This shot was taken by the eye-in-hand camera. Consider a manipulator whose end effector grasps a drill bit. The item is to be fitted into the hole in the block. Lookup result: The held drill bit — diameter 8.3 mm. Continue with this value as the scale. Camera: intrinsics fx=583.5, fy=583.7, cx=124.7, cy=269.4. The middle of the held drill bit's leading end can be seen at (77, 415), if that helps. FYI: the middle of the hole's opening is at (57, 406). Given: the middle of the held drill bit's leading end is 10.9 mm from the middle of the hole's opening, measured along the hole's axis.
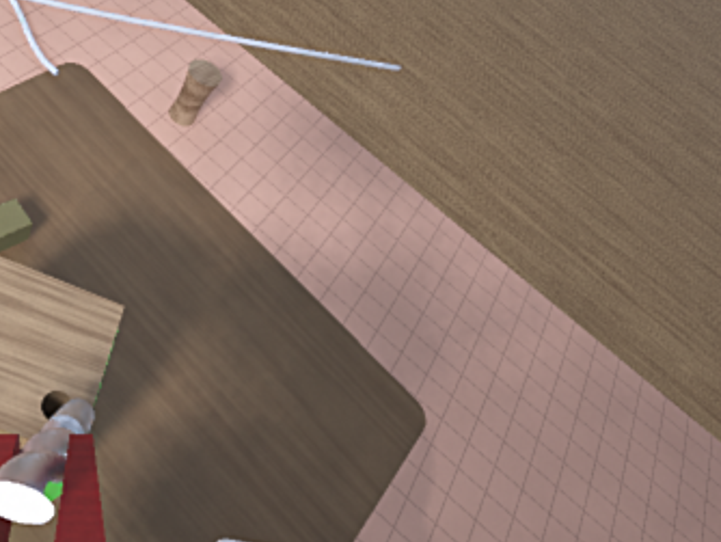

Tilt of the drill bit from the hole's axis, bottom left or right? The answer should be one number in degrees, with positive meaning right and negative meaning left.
16
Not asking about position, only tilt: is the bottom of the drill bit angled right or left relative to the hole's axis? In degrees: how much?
right, 16 deg
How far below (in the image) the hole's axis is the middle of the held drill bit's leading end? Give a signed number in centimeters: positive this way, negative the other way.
0.5
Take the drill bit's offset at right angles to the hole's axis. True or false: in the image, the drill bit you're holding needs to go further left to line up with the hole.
True
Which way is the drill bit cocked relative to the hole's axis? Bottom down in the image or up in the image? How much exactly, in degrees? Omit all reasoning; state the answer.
up, 21 deg
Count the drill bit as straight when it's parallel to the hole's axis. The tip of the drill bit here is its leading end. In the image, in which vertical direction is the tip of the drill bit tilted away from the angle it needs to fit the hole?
Up
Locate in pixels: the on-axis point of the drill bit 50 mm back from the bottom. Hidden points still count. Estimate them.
(53, 450)
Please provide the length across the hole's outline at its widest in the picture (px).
32 px
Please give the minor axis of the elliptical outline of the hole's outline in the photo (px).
31 px
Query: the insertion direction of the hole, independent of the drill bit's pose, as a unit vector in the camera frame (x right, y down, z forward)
[-0.29, 0.46, 0.84]
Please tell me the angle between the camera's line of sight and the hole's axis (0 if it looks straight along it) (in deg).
19 deg
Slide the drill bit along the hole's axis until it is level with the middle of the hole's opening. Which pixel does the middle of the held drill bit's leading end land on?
(68, 425)
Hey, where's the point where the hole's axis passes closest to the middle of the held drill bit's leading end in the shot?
(65, 394)
